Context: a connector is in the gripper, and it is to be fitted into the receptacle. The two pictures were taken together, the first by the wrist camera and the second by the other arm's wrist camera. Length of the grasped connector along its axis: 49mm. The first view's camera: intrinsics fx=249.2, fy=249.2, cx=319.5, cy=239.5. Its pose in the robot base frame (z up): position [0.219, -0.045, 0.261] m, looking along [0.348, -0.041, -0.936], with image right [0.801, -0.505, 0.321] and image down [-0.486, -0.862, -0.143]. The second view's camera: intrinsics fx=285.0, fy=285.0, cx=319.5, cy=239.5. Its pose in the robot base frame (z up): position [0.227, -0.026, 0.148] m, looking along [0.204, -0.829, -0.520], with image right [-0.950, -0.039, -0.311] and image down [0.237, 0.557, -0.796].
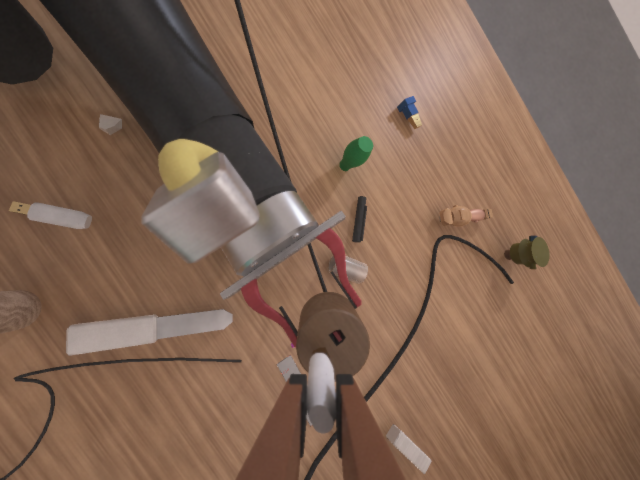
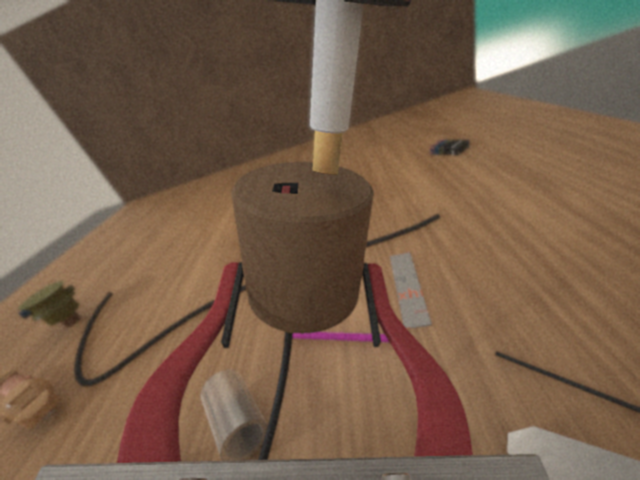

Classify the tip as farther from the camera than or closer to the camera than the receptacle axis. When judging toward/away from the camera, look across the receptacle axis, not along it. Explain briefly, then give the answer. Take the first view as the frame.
The first view: tip at (321,354), receptacle at (337,337)
The second view: tip at (325,169), receptacle at (285,187)
Let g be the gap along the axis, d the offset away from the first view's camera, and s the offset to the right in the first view
s ≈ -10.7 mm
In the first view it looks 6.7 mm out along the axis: 0.4 g + 0.91 d + 0.08 s = 6.7
In the second view it looks 5.1 mm out along the axis: 0.92 g + 0.35 d + 0.2 s = 5.1
Solving: g = 5.7 mm, d = 5.8 mm
Final answer: Farther

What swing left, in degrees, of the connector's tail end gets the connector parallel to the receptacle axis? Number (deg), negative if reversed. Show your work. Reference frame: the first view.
Tip at (321,354)
30 mm back along its center line: (321,387)
If it were straight, that would be at (324,386)
The difference has a component of 3.0 px left
At about 2.24 px/mm, that's 3.0 / 2.24 = 1.3 mm
Its tail end leans asin(1.3 / 30) = 2° that way, so its tip points right
Final answer: -2

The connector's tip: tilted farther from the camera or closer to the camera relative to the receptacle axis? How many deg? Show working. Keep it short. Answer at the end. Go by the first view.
If it were straight, the connector would be seen about 26° from end-on
It's seen about 27° from end-on
Its tail end leans 27 - 26 = 1° farther from the camera, so its tip points closer to the camera
Final answer: Closer, 1 degree

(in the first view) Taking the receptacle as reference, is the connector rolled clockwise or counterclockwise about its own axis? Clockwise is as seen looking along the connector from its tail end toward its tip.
Clockwise

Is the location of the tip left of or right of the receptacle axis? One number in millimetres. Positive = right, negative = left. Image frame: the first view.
-10.7

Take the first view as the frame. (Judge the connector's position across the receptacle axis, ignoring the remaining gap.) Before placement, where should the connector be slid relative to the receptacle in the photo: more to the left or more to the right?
It should be slid more to the right.

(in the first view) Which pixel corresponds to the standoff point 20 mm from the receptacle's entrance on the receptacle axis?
(341,353)

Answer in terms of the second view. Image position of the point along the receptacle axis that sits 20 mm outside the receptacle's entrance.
(282,117)

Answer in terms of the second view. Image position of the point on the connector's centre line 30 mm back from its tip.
(336,46)

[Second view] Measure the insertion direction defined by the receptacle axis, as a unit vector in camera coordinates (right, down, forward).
[-0.03, 0.83, 0.56]

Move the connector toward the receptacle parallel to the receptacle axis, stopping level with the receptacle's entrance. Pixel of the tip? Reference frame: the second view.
(325,187)

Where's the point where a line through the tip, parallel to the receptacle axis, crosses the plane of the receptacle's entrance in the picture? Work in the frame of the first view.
(321,349)

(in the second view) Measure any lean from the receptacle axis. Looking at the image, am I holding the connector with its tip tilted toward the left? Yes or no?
Yes
